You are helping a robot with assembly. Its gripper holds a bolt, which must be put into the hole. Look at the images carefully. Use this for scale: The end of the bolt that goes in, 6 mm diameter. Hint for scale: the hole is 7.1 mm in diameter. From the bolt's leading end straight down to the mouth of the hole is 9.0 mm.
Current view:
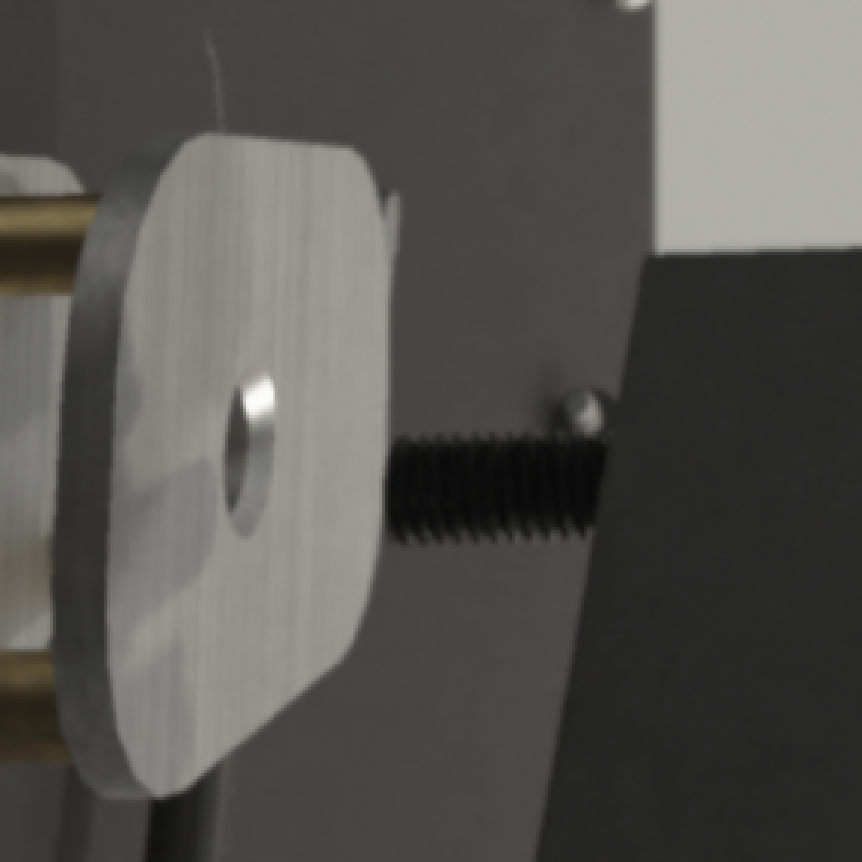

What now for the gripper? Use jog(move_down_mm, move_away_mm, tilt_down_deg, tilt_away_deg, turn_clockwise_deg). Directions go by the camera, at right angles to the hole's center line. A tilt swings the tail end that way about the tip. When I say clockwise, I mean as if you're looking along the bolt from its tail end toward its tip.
jog(-2.4, 3.3, 0, 0, 0)
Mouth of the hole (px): [250, 448]
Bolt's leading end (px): [393, 490]
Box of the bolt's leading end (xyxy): [380, 434, 405, 547]
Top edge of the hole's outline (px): [254, 382]
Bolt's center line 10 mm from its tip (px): [576, 484]
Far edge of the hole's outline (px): [268, 448]
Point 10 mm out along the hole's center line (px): [427, 443]
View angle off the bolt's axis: 77°
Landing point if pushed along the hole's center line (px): [229, 495]
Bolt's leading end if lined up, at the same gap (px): [408, 444]
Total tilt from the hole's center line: 0°
